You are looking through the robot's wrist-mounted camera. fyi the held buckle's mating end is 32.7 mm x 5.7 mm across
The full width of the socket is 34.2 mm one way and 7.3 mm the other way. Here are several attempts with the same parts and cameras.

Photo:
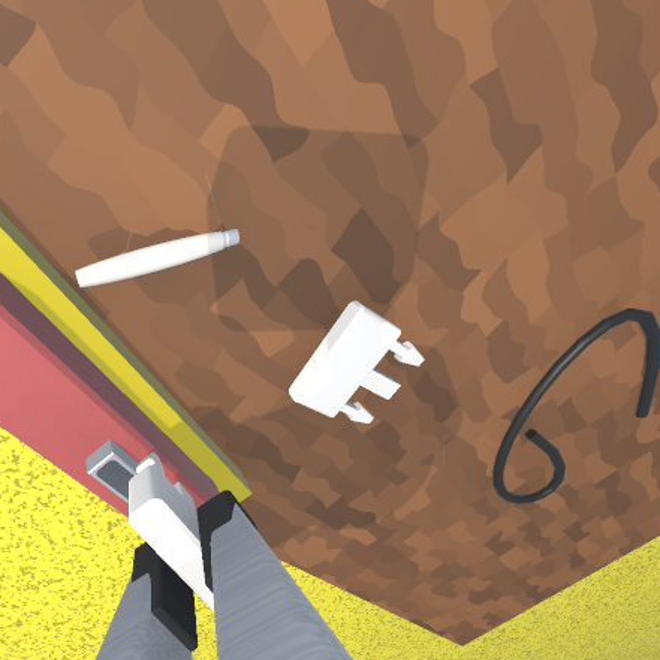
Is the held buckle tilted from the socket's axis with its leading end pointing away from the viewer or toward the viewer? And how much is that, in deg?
Away, 18.1 degrees

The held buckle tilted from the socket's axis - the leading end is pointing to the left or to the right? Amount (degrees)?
Right, 3.2 degrees

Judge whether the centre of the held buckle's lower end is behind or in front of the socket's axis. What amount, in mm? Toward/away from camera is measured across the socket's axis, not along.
In front, 2 mm

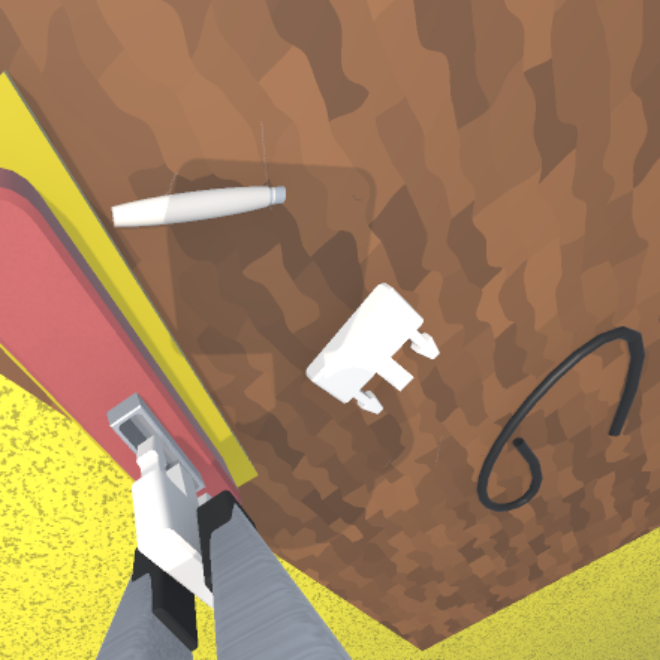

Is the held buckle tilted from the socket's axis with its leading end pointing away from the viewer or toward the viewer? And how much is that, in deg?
Away, 2.9 degrees

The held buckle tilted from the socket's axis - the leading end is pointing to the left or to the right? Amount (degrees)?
Right, 4.7 degrees

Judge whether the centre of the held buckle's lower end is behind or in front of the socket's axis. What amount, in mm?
Behind, 3 mm
